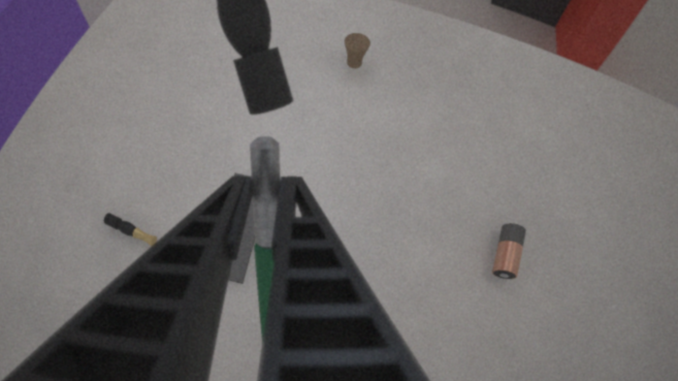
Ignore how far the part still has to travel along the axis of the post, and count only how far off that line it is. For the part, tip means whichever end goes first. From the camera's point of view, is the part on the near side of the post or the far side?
The near side.
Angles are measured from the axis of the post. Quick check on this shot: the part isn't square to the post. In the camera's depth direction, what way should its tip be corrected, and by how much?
Away from the camera, 5°
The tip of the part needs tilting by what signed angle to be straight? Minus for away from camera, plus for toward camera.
-5°
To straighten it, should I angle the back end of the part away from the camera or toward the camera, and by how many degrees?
Toward the camera, 5 degrees
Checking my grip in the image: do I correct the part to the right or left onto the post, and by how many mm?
Left, 2.3 mm
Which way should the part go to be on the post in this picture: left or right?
left
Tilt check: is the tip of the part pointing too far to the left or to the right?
right
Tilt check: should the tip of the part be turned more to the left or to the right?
left
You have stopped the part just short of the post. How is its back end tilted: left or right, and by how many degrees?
Left, 15°
